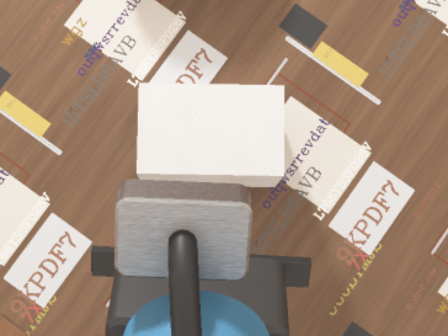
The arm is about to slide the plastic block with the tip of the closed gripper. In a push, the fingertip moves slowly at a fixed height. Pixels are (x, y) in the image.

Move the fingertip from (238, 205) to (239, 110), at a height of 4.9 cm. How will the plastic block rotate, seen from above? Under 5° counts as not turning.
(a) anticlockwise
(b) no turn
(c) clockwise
a
